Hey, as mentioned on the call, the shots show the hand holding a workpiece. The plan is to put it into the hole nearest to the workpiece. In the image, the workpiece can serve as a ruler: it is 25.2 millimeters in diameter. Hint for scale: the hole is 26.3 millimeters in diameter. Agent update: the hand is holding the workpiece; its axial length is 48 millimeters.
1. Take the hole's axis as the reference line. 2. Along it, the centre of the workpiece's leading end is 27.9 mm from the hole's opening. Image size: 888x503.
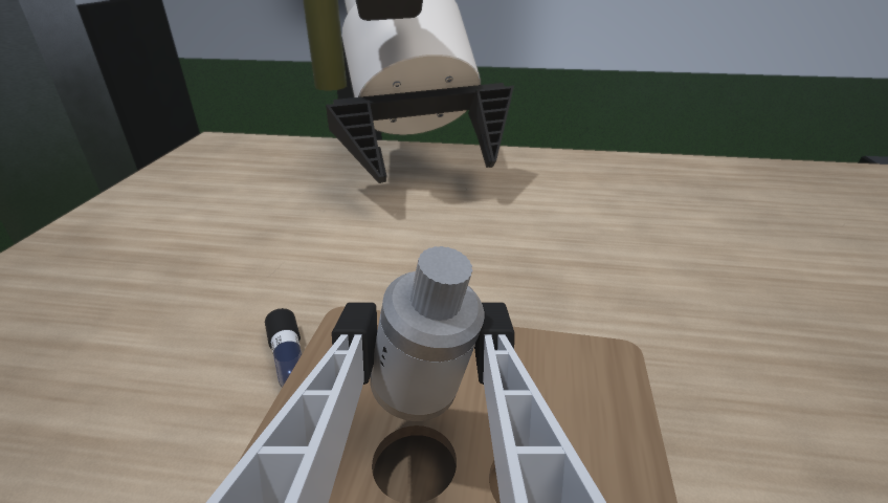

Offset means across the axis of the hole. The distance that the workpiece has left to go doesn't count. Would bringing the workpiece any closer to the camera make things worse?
No
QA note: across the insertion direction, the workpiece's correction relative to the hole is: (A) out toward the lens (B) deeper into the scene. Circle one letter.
A
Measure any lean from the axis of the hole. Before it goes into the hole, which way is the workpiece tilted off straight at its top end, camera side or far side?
Camera side
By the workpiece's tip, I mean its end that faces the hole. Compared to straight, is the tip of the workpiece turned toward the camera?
No
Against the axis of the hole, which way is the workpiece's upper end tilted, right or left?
right
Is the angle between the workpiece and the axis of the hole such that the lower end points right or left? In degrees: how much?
left, 10°
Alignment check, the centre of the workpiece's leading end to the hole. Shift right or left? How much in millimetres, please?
left, 1 mm
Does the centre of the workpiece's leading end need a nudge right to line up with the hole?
no
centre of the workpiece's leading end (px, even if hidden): (413, 384)
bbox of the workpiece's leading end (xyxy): [376, 354, 448, 418]
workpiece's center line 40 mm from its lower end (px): (439, 288)
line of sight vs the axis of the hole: 33°
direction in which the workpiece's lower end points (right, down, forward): [-0.20, 0.75, 0.63]
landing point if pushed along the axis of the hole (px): (416, 444)
